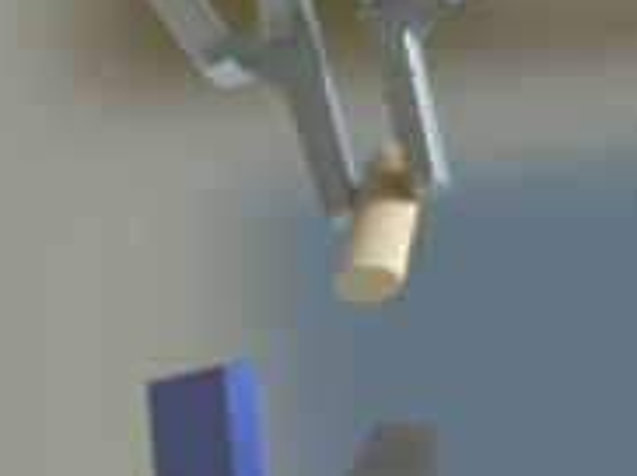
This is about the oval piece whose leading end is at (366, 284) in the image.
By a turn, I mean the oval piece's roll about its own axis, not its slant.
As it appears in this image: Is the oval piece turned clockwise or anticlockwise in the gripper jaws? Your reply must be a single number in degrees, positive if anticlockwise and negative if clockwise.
-15
